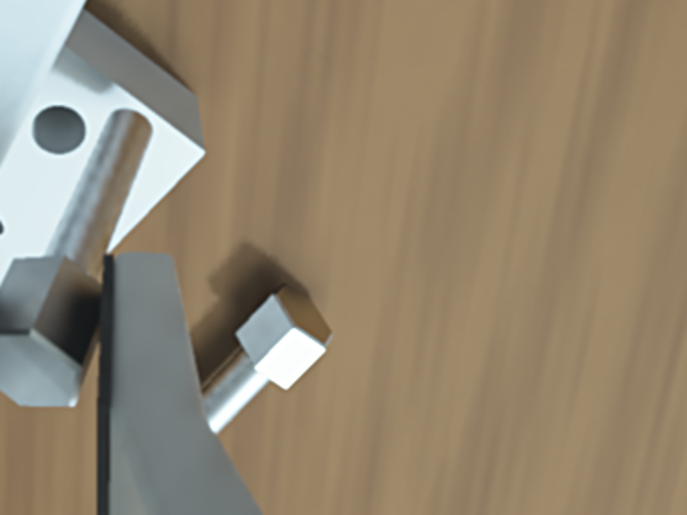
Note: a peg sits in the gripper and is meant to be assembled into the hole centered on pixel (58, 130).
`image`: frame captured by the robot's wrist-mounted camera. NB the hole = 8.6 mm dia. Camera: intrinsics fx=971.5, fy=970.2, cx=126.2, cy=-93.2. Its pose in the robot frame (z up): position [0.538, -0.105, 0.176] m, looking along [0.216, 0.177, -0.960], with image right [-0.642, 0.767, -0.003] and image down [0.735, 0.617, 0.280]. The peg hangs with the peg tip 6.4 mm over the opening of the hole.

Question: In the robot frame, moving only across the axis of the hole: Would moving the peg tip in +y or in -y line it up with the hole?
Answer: -y
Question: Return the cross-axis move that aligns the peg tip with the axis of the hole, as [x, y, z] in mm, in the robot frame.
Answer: [10.7, -5.6, 0.0]
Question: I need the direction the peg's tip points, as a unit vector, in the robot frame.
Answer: [-0.35, 0.08, -0.93]
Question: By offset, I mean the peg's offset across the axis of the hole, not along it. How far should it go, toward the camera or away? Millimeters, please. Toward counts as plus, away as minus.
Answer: -5 mm
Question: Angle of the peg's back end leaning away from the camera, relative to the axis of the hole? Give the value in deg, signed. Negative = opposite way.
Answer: +14
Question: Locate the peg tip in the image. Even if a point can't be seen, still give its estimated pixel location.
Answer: (131, 123)
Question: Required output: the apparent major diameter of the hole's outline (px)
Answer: 56 px
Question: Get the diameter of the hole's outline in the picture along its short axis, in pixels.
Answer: 50 px
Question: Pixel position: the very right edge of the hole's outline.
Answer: (86, 131)
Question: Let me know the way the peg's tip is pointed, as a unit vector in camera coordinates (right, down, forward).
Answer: [0.29, -0.47, 0.84]
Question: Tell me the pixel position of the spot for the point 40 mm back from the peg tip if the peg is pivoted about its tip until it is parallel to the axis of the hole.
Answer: (132, 309)
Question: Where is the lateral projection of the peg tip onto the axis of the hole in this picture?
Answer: (55, 151)
